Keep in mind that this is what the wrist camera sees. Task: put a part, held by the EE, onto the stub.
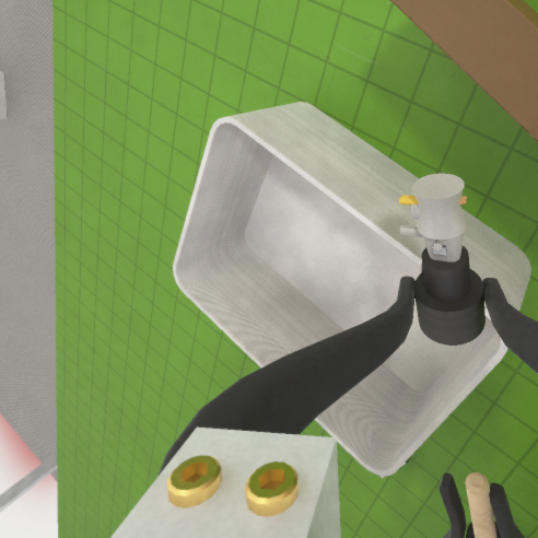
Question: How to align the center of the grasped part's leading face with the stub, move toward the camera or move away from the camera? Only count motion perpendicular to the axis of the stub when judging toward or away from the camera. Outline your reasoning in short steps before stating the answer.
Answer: Leading end at (451, 319), stub at (476, 480)
Gap along the axis ≈ 61.5 mm
Pushed straight on, it lands at (476, 473)
Its miss has a component of 7.2 px away from the camera
Scale that way ≈ 3.17 px/mm
Offset = 7.2 / 3.17 = 2.3 mm
So: Toward
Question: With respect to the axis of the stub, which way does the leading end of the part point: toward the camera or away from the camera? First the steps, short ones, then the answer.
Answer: Leading end at (451, 319)
30 mm back along its center line: (442, 232)
If it were straight, that would be at (436, 225)
The difference has a component of 7.0 px toward the camera
At about 1.84 px/mm, that's 7.0 / 1.84 = 3.8 mm
Its tail end leans asin(3.8 / 30) = 7° that way, so its leading end points away from the camera
So: Away
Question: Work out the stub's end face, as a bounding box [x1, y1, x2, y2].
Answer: [469, 473, 483, 487]
